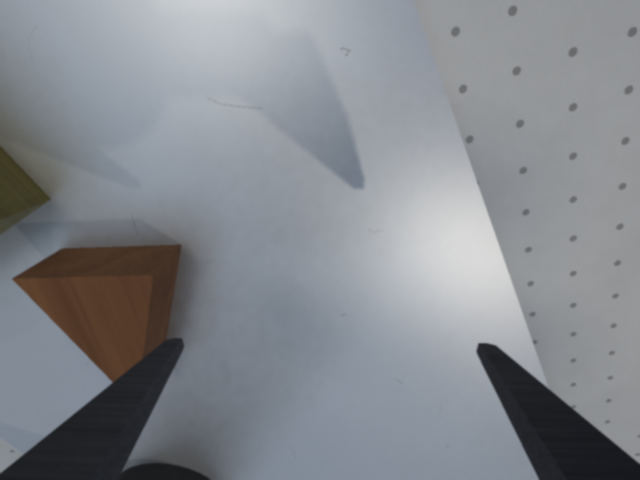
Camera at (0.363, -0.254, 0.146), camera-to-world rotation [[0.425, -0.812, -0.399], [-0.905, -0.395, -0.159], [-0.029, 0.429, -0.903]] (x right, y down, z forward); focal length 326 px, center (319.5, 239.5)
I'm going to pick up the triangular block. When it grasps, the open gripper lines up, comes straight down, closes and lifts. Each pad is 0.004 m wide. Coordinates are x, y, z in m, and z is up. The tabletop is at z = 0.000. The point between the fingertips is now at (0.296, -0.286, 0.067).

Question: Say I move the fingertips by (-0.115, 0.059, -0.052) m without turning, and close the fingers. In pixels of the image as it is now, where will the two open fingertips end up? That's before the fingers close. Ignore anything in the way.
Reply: (68, 380) and (229, 383)

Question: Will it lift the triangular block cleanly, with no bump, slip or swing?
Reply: Yes
